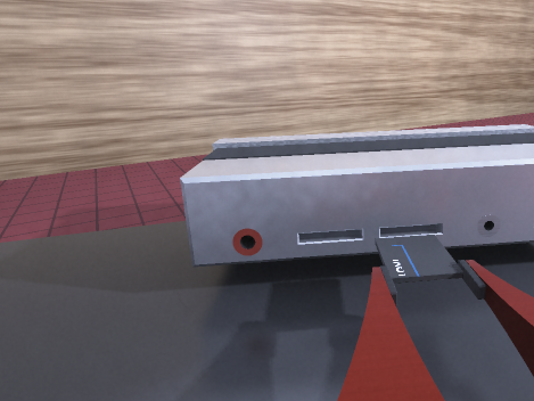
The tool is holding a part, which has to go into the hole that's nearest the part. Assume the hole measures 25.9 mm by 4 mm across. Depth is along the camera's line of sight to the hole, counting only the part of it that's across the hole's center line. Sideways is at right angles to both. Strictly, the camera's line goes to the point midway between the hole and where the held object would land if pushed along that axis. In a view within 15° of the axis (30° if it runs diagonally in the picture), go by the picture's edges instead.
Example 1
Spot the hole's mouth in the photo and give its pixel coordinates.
[411, 231]
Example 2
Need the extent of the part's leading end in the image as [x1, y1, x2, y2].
[374, 234, 434, 243]
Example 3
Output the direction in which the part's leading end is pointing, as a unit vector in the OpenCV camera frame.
[-0.09, -0.23, 0.97]
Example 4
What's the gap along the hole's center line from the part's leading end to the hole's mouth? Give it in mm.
6 mm
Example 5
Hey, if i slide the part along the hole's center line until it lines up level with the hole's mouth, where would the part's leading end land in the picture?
[401, 232]
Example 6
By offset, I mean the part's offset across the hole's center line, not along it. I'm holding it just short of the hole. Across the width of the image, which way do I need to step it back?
To the right.
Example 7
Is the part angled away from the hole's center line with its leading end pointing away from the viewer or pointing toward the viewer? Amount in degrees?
0°
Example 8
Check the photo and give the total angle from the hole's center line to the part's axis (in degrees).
0°
